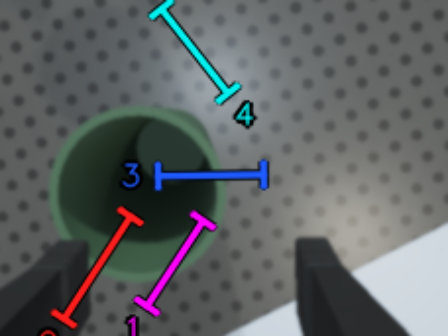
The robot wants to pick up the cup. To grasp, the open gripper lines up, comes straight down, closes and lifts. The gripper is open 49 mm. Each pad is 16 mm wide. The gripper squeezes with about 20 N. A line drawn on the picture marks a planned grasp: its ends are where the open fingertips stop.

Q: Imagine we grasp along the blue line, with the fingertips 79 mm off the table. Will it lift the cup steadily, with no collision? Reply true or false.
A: true
